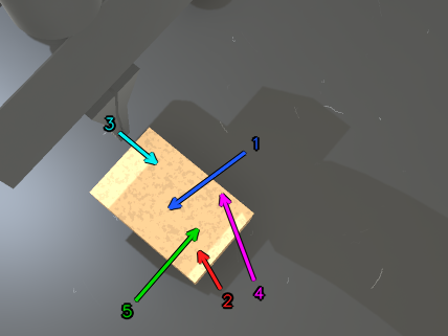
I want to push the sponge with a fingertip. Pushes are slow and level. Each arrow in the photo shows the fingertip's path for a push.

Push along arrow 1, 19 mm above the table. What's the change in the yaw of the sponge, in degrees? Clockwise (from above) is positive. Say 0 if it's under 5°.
0
